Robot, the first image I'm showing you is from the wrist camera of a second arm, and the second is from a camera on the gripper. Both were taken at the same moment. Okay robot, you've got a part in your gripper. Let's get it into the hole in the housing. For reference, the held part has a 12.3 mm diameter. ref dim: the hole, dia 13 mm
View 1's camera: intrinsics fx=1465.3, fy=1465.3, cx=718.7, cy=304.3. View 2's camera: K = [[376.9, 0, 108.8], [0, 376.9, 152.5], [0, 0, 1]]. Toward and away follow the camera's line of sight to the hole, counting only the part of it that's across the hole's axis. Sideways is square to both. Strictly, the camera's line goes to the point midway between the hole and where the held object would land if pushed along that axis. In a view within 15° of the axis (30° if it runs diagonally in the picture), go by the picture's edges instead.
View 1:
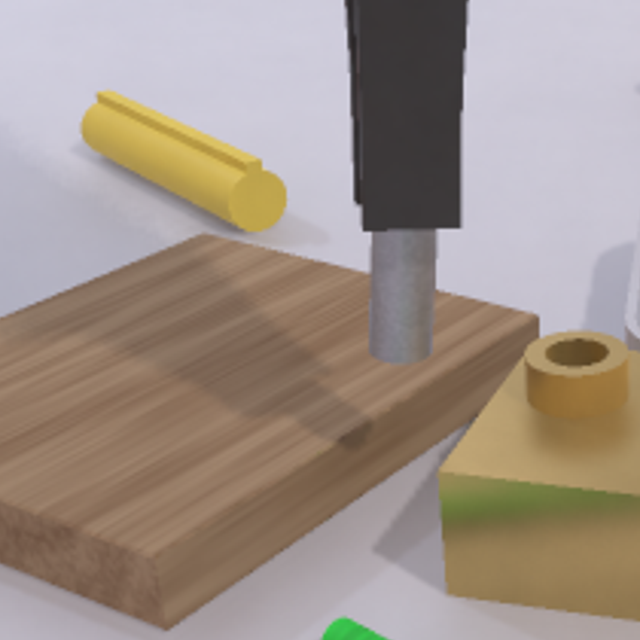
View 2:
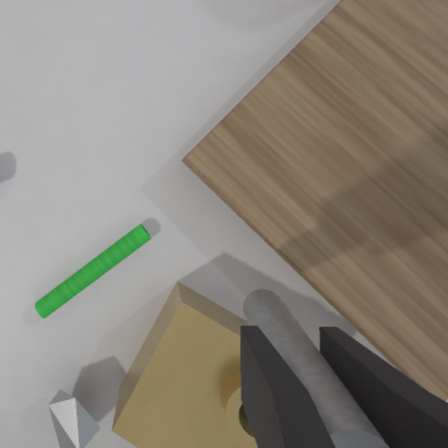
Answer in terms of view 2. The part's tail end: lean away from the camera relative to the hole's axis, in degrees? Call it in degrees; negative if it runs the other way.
5

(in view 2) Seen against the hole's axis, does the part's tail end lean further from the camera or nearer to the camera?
further

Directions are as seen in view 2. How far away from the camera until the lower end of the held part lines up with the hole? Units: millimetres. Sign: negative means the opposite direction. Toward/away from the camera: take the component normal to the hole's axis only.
30

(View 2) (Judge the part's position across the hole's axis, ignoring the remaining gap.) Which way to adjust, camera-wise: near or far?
Far.

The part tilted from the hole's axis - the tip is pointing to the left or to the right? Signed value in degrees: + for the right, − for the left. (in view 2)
4

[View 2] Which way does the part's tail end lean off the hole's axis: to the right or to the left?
left
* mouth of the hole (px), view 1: [576, 352]
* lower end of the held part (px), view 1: [400, 350]
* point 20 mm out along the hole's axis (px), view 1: [574, 261]
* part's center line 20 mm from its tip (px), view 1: [403, 255]
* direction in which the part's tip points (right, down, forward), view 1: [-0.12, 0.91, 0.40]
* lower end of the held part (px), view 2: [263, 308]
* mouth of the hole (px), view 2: [259, 417]
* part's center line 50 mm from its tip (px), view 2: [336, 434]
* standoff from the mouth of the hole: 5 mm
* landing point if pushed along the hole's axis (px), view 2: [259, 303]
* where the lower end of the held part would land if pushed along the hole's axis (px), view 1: [402, 371]
